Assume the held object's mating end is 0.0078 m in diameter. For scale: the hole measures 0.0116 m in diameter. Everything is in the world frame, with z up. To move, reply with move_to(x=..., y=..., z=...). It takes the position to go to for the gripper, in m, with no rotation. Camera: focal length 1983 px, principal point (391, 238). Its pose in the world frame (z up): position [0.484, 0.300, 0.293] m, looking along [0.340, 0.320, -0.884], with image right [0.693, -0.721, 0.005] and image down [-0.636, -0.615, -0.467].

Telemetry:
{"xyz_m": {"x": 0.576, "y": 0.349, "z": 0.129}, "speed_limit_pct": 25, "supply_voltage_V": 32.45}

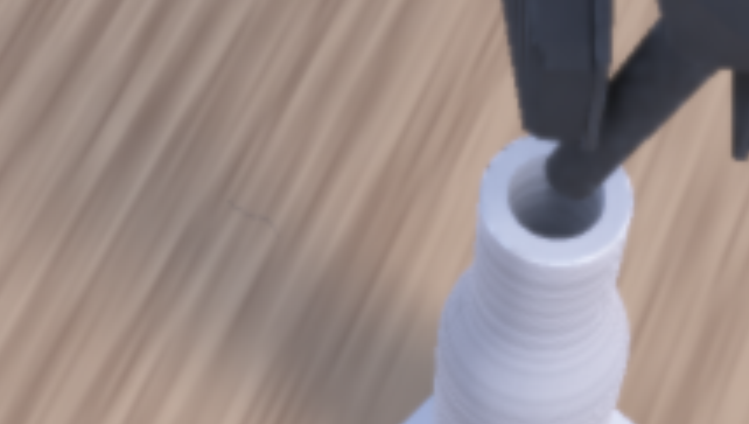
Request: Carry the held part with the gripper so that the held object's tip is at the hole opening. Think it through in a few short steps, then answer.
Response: Now at {"x": 0.576, "y": 0.349, "z": 0.129}
Move by {"x": 0.005, "y": 0.004, "z": -0.017}
x: 0.576 + 0.005 = 0.581
y: 0.349 + 0.004 = 0.353
z: 0.129 - 0.017 = 0.112
So: move_to(x=0.581, y=0.353, z=0.112)

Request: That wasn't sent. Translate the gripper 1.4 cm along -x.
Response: move_to(x=0.562, y=0.349, z=0.129)
